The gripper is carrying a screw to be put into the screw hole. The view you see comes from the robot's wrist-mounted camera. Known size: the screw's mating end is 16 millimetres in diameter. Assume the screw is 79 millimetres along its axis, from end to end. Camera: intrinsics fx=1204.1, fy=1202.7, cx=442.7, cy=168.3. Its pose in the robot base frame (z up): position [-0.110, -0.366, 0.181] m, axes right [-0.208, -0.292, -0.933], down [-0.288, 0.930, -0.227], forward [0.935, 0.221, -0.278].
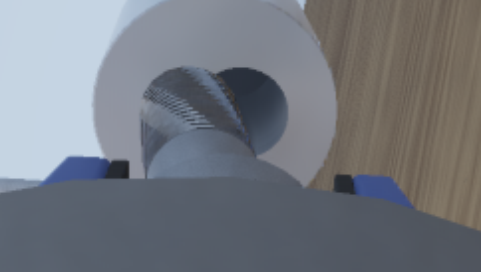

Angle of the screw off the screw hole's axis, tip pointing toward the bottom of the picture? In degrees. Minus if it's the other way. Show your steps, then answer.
Tip at (187, 111)
30 mm back along its center line: (199, 162)
If it were straight, that would be at (185, 161)
The difference has a component of 2.2 px toward the bottom of the picture
At about 6.72 px/mm, that's 2.2 / 6.72 = 0.3 mm
Its back end leans asin(0.3 / 30) = 1° that way, so its tip points toward the top of the picture
Final answer: -1
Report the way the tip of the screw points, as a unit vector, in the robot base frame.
[1.00, 0.01, 0.05]
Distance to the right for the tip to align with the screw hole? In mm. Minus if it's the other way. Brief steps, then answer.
Tip at (187, 111), screw hole at (241, 113)
Gap along the axis ≈ 5.3 mm
Pushed straight in, it lands at (188, 103)
Its miss has a component of 52.4 px to the left
Scale that way ≈ 5.94 px/mm
Offset = 52.4 / 5.94 = 8.8 mm
Final answer: 8.8
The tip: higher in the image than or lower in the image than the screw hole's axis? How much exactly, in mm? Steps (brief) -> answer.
Tip at (187, 111), screw hole at (241, 113)
Gap along the axis ≈ 5.3 mm
Pushed straight in, it lands at (188, 103)
Its miss has a component of 12.3 px toward the top of the picture
Scale that way ≈ 5.68 px/mm
Offset = 12.3 / 5.68 = 2.2 mm
Final answer: 2.2 mm higher
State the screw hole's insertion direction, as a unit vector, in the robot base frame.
[1.00, 0.00, -0.02]
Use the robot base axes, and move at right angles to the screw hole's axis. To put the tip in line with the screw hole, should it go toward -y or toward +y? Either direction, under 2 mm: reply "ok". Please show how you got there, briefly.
Move to the right ≈ 8.8 mm, along [-0.02, -0.30, -0.95]
Move toward the bottom of the picture ≈ 2.2 mm, along [-0.01, 0.95, -0.30]
y: 8.8 × -0.3 + 2.2 × 0.95 = -0.6 mm
Final answer: ok
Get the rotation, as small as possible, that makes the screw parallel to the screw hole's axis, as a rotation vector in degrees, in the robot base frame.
[0, 4, -1]
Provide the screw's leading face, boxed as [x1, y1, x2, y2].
[143, 68, 231, 152]
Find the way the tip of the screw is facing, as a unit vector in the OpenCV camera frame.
[-0.25, -0.29, 0.92]
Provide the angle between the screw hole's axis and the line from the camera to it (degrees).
14
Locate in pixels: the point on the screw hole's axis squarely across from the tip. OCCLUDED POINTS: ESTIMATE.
(242, 121)
